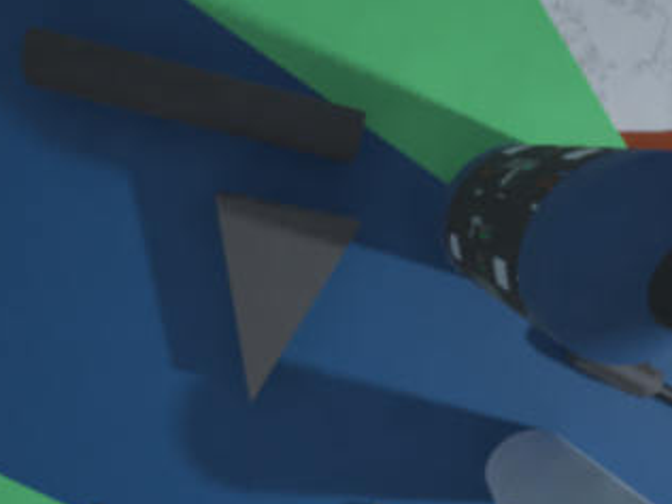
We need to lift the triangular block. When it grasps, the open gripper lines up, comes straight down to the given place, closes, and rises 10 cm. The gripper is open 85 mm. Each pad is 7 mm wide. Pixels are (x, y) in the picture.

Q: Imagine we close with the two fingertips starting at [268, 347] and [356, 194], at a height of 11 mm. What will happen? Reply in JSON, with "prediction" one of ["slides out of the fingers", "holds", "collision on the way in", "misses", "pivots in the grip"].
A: {"prediction": "collision on the way in"}
